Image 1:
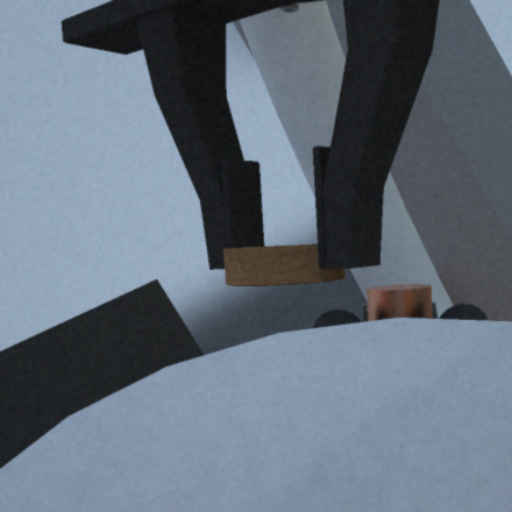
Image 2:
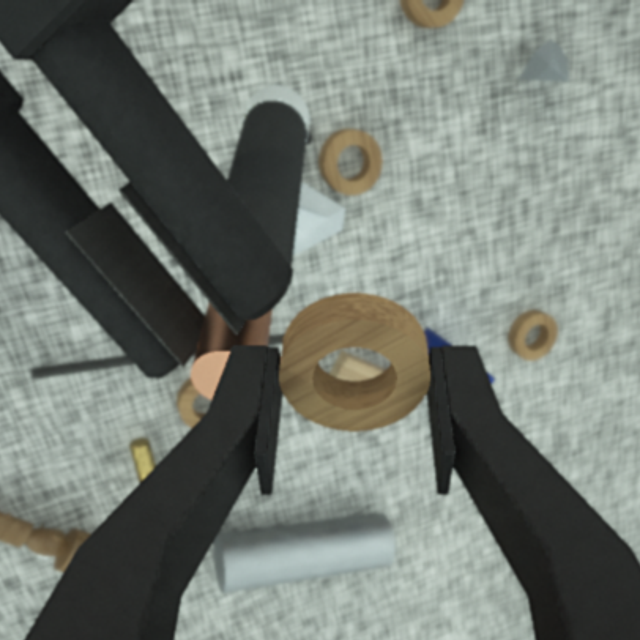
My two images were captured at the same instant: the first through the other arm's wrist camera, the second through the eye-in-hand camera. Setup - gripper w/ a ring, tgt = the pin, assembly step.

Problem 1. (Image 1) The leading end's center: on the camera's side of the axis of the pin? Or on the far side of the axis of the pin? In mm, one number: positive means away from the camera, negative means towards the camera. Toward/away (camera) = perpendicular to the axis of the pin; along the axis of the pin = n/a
9
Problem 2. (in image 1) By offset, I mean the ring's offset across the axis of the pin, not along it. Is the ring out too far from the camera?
Yes
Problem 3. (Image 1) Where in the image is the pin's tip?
[398, 287]
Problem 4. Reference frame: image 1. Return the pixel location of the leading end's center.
[286, 281]
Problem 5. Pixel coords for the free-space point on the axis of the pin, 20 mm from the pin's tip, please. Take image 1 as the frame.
[394, 188]
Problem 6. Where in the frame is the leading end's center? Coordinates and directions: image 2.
[354, 351]
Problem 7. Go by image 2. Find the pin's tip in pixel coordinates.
[226, 378]
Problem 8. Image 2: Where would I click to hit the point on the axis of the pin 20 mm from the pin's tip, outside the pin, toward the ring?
[210, 460]
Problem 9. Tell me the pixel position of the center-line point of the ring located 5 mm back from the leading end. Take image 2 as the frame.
[354, 370]
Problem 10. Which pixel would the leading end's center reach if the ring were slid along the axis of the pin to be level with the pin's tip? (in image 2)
[354, 344]
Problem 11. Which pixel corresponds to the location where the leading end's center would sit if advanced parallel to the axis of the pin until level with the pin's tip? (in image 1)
[286, 289]
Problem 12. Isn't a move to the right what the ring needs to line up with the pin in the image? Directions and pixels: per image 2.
No
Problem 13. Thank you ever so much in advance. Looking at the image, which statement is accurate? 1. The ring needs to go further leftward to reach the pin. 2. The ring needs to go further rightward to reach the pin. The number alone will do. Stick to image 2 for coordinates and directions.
1
